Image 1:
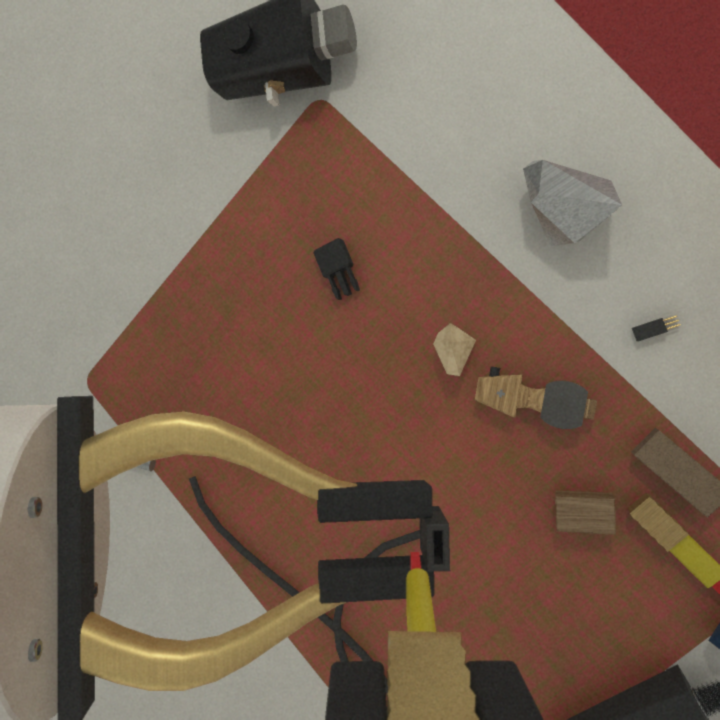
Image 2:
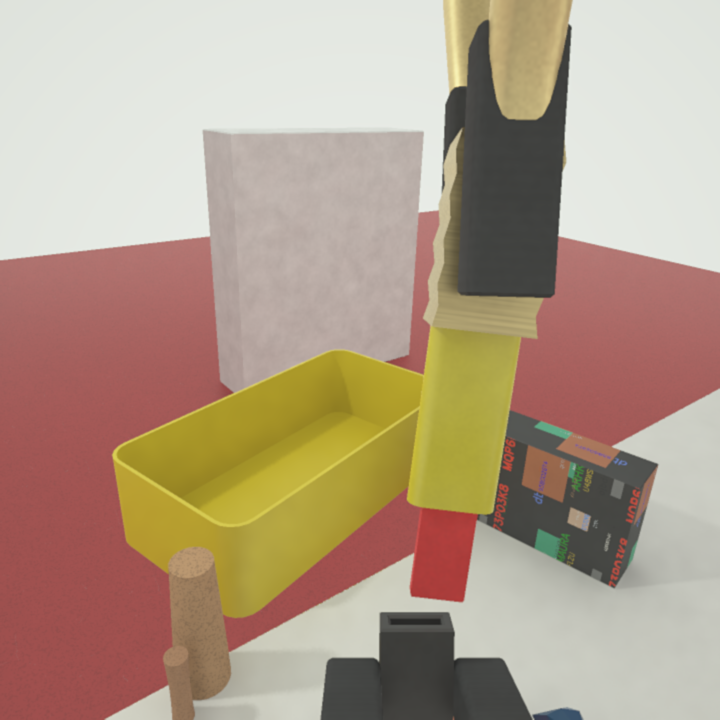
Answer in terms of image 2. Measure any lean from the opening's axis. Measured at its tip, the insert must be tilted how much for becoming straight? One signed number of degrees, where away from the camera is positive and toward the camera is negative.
-1.5°
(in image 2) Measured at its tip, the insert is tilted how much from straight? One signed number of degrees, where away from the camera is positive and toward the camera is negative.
+1.5°
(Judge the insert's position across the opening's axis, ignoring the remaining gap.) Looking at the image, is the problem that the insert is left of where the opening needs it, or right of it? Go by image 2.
It's right of it.
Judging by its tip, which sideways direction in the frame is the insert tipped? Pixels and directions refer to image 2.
Left
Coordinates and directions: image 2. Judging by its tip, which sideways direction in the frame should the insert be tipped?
Right
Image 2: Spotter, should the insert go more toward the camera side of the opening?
No
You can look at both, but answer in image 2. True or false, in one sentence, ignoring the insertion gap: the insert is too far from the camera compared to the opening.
False, it is not too far from the camera.
